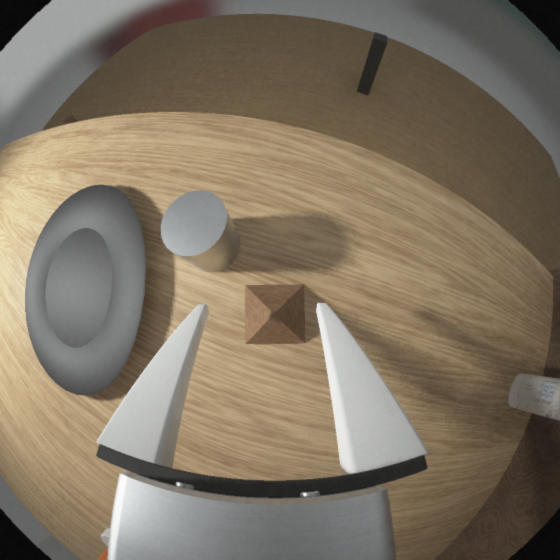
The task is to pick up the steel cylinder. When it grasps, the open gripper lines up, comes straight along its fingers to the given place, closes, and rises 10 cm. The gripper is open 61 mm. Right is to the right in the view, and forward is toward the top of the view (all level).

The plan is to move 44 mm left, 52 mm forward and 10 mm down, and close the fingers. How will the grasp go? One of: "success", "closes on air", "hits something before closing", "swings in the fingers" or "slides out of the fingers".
success

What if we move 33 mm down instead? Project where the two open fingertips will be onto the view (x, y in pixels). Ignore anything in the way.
(222, 310) and (309, 309)

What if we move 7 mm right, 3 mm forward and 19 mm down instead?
(227, 304) and (322, 303)

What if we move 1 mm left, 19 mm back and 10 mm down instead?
(211, 339) and (312, 339)
